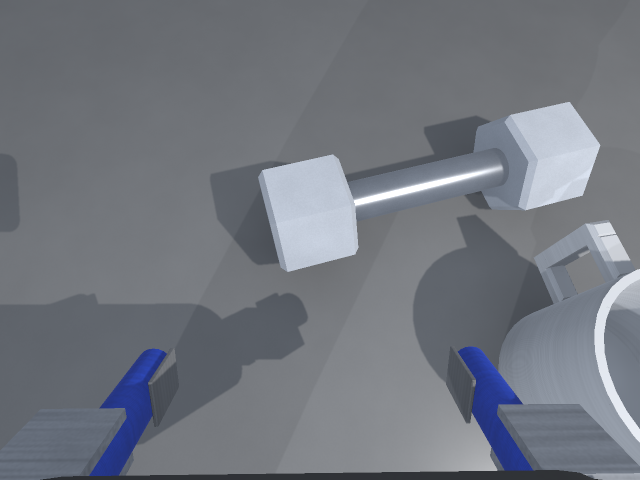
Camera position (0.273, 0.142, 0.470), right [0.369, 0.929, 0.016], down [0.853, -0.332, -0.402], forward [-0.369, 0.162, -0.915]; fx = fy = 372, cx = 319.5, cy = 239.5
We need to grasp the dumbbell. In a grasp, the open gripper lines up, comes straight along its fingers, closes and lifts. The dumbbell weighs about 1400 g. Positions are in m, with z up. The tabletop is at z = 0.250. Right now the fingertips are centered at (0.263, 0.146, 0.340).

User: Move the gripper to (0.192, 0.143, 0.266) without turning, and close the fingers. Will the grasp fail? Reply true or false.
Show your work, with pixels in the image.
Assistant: Open fingertips: (186, 261) and (341, 260)
Their height above the table: 0.016 m
Way in: a finger hits the dumbbell at (343, 255).
Answer: true

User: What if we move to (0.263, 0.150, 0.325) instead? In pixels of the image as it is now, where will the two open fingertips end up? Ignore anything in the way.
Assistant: (200, 367) and (442, 365)

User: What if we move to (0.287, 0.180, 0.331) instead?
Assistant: (299, 400) and (557, 398)

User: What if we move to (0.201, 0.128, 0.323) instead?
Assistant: (115, 245) and (327, 245)

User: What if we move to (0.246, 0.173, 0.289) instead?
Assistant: (260, 321) and (444, 320)

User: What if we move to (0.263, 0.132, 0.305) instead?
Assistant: (172, 387) and (390, 386)

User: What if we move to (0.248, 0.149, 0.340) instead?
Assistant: (176, 320) and (434, 319)
